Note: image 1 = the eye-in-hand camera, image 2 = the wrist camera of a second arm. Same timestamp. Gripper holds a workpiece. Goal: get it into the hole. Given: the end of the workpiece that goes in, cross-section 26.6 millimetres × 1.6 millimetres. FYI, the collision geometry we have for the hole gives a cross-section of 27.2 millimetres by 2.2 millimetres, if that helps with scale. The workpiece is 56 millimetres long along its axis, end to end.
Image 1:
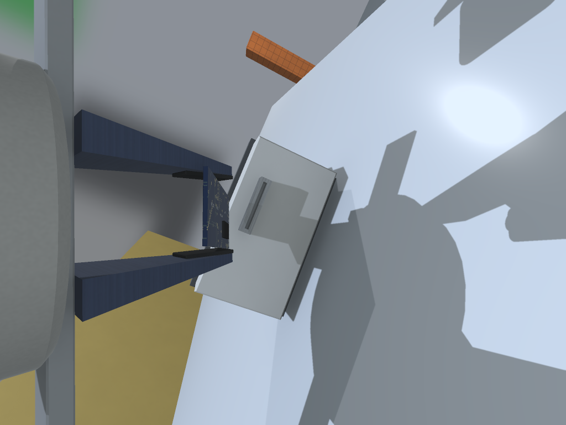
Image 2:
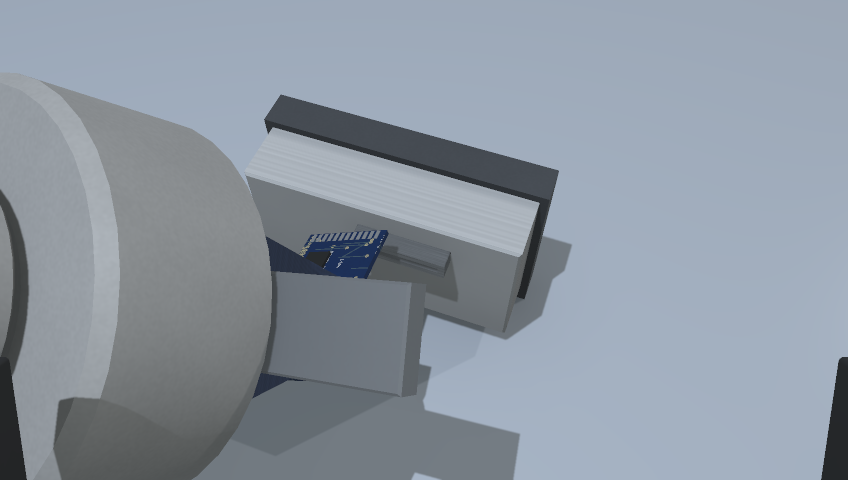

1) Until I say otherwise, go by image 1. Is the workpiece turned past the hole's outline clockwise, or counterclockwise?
counterclockwise
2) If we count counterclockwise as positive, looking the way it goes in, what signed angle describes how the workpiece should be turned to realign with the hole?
-22.6°
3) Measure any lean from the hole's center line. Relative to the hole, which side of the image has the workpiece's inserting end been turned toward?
Right
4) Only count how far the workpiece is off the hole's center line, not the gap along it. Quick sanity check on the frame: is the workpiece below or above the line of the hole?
Below
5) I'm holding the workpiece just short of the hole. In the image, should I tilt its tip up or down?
Up
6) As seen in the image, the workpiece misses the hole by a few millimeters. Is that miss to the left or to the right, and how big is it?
To the left, 15 mm
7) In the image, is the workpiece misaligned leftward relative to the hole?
Yes
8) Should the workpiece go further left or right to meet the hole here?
right
